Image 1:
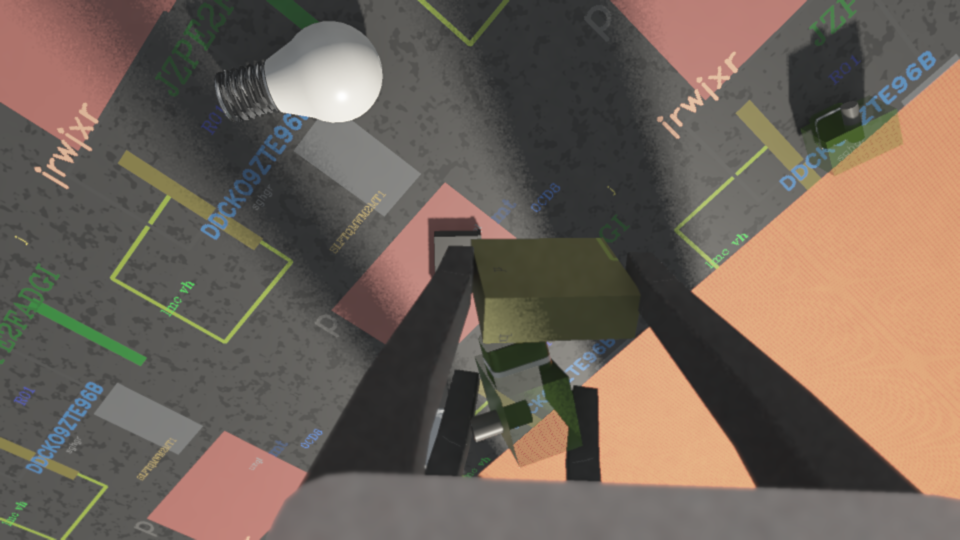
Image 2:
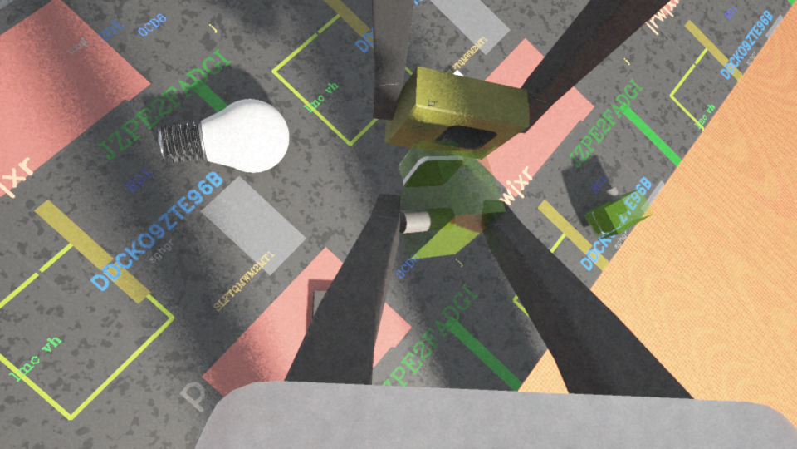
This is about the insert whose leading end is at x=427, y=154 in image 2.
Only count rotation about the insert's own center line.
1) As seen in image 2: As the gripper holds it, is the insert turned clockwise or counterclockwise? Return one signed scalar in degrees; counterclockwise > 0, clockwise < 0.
-22

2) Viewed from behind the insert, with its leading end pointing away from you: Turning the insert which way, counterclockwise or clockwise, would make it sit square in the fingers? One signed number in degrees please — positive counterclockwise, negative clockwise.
22

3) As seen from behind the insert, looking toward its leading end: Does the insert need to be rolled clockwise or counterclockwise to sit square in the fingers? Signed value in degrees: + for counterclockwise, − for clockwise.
22
